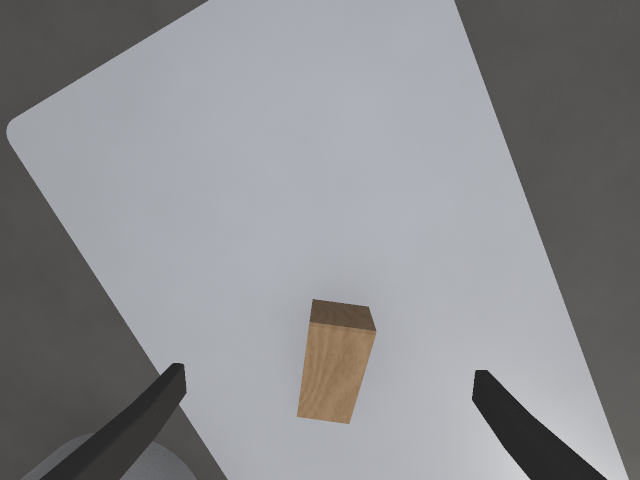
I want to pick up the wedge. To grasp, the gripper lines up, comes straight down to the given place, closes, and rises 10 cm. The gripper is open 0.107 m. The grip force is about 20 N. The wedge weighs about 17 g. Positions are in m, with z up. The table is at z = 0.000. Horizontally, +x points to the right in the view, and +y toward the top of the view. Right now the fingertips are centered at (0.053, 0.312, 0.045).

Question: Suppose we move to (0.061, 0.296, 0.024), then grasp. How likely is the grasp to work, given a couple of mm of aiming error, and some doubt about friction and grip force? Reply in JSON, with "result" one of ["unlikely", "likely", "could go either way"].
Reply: {"result": "unlikely"}

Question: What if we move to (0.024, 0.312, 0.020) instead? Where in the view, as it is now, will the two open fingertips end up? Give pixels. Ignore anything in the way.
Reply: (148, 342) and (380, 347)
